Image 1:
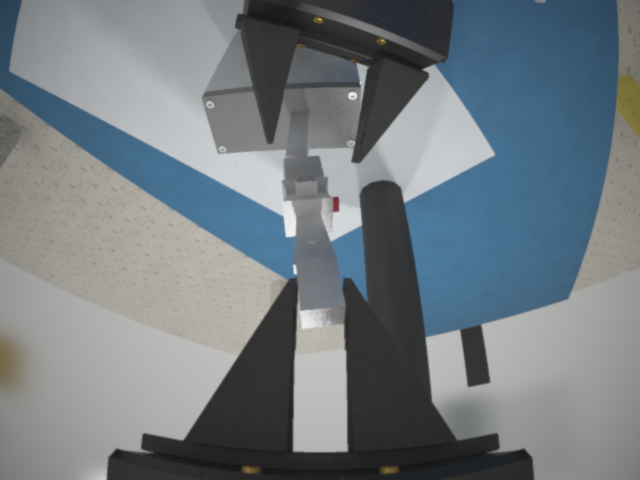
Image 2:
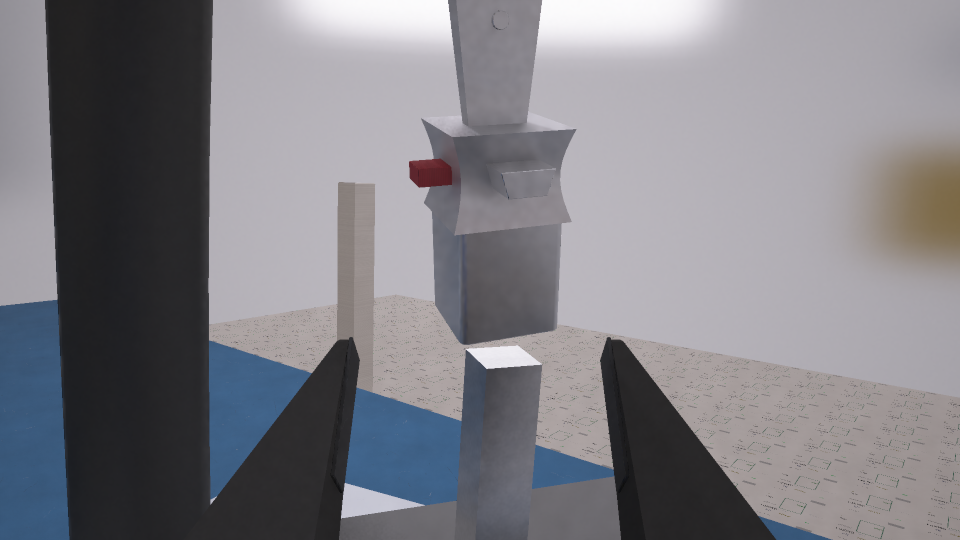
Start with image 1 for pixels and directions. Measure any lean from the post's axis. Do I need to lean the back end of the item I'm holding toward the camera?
No.
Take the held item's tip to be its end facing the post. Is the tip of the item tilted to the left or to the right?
The tip is tilted to the left.
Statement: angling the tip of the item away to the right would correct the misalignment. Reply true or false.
true
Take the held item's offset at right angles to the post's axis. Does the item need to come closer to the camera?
No.
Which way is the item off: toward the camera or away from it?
Toward the camera, 1.8 mm.
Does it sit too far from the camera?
No.
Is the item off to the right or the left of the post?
It's off to the right.
